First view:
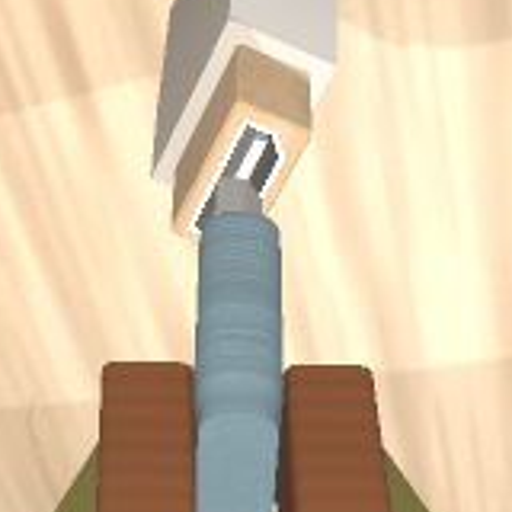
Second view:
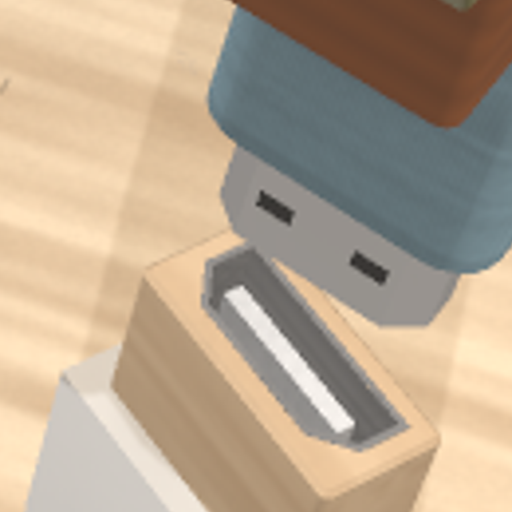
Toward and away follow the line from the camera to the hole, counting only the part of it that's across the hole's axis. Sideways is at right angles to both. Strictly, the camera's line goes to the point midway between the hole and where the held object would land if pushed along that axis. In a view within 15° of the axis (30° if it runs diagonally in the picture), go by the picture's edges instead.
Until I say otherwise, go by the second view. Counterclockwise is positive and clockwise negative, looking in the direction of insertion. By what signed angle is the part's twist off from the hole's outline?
+22°
